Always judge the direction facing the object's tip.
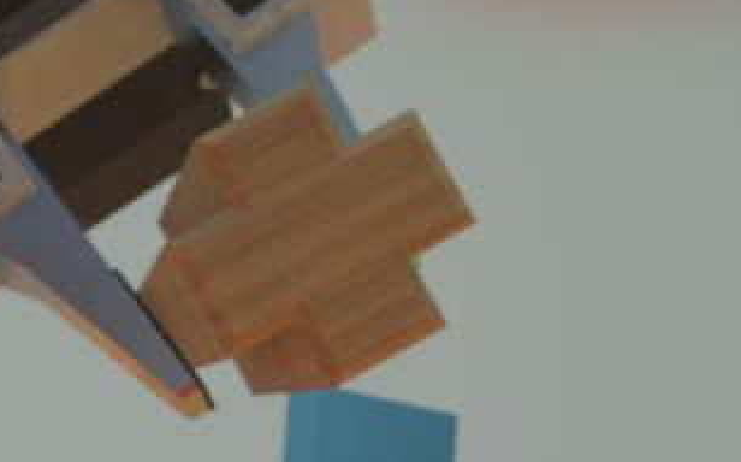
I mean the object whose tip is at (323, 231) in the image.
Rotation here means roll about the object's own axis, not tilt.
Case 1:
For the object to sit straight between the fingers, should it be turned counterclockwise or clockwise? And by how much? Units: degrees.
counterclockwise, 5°
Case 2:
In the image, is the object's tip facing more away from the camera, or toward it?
toward
